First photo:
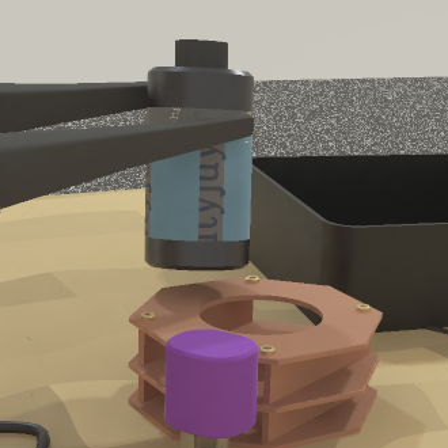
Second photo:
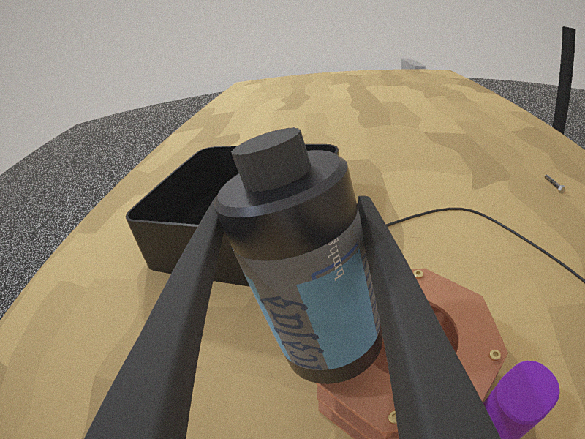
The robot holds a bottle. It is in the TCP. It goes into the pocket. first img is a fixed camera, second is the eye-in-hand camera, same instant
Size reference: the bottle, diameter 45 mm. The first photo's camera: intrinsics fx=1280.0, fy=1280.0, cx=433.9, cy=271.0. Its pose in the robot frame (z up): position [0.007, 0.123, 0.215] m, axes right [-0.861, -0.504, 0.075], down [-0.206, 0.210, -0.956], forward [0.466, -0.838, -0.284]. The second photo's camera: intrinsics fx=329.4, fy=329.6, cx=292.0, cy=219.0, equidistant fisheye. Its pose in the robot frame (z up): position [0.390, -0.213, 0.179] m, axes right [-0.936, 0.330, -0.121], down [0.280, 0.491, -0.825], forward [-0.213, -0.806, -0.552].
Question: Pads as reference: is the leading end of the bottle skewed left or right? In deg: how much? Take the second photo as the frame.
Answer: Right, 17°
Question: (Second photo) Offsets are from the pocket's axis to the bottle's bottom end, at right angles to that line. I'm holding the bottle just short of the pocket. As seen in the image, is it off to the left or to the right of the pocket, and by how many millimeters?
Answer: To the left, 36.3 mm
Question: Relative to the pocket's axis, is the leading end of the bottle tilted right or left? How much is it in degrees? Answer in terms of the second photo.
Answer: Right, 11°
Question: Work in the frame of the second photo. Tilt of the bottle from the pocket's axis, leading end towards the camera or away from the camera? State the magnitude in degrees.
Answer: Towards, 3°
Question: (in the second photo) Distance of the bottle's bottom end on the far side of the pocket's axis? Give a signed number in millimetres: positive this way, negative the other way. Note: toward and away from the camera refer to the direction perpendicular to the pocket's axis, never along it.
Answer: -17.9
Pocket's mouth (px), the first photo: (261, 314)
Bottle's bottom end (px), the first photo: (196, 265)
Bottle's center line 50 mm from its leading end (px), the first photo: (199, 151)
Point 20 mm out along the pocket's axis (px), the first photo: (263, 268)
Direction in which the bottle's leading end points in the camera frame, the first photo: [-0.04, 0.99, 0.10]
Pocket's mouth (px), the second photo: (410, 334)
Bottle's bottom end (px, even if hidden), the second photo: (334, 345)
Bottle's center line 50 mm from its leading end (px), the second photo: (306, 261)
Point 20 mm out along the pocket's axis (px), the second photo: (416, 309)
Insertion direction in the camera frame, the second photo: [0.12, 0.83, 0.55]
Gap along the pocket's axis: 11.5 mm
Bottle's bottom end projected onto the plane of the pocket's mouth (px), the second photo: (335, 357)
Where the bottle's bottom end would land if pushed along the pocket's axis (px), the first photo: (196, 290)
